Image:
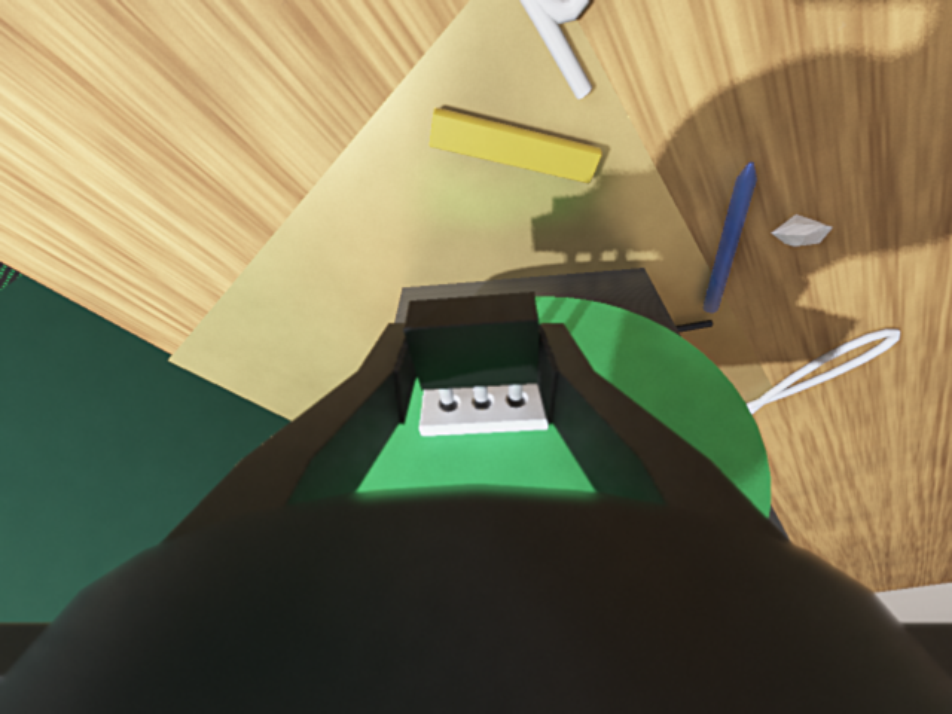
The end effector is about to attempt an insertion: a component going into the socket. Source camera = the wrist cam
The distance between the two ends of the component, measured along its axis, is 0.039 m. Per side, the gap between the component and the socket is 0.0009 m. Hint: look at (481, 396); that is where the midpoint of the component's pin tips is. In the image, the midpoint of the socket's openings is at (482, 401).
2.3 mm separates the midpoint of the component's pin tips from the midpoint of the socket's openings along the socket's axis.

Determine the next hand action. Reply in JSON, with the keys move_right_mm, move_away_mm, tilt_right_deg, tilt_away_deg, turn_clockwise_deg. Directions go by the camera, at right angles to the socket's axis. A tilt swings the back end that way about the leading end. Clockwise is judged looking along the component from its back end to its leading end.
{"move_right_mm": 0.0, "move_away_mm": -0.2, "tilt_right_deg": 0, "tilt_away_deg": 0, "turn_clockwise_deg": 0}
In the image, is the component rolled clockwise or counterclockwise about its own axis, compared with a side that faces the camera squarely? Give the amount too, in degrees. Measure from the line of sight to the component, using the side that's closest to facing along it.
clockwise, 5°
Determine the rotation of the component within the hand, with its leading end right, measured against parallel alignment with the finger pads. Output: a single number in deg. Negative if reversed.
5
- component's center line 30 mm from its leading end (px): (473, 333)
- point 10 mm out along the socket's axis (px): (480, 382)
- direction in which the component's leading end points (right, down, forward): [0.09, 0.70, 0.71]
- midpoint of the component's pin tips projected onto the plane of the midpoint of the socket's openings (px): (482, 400)
